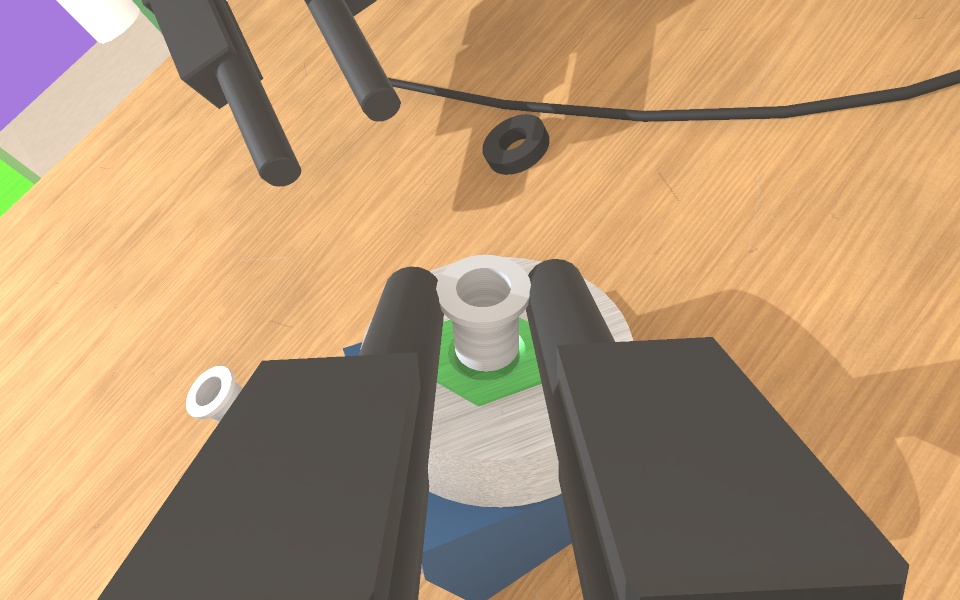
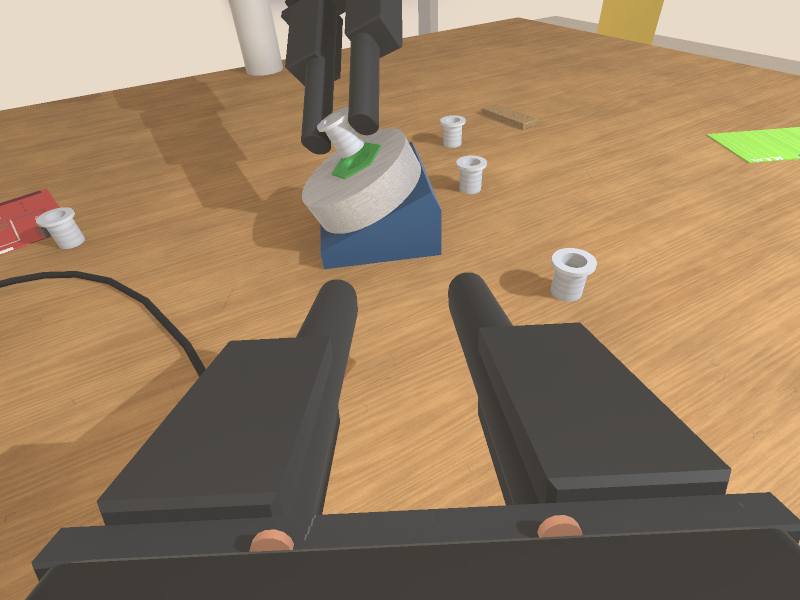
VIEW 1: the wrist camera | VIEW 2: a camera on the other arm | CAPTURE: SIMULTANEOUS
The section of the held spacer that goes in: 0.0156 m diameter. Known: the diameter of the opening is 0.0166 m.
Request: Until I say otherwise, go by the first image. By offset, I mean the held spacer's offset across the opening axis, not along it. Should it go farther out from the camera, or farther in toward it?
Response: Farther out from the camera, 2.7 mm.
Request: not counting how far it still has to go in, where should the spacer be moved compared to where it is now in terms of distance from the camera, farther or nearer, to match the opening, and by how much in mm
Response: farther, 2.7 mm
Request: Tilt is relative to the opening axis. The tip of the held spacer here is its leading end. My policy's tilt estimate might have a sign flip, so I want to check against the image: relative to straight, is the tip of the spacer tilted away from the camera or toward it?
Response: The tip is tilted away from the camera.
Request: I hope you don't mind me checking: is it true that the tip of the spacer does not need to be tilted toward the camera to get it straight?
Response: No
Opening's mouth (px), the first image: (486, 350)
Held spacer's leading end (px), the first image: (486, 345)
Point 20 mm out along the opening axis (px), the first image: (483, 291)
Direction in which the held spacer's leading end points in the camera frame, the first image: [0.04, 0.69, 0.73]
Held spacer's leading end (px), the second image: (352, 150)
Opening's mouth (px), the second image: (355, 159)
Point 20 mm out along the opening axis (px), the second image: (336, 129)
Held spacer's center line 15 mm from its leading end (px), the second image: (338, 126)
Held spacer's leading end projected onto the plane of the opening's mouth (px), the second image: (356, 156)
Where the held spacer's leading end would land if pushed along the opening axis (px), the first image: (487, 358)
